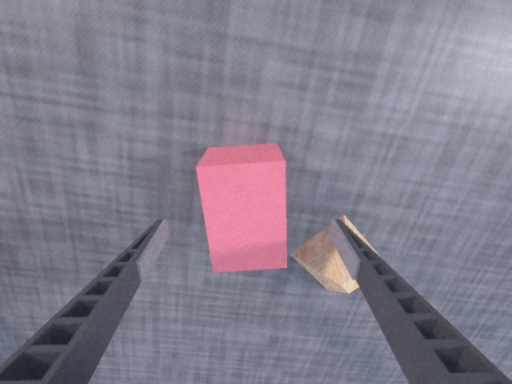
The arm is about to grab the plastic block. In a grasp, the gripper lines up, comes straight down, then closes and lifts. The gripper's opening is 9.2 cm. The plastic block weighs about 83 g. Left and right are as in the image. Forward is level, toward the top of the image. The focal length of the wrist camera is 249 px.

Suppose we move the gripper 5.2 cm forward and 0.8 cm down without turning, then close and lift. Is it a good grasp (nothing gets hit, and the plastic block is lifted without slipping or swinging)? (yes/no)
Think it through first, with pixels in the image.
Open fingertips: (159, 132) and (336, 133)
Their height above the table: 1.5 cm
Way in: clear.
Between the pads: nothing. They close 0.3 cm to the side of it.
Answer: no

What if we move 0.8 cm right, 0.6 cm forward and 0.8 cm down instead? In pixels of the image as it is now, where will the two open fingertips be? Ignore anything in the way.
(184, 211) and (340, 211)
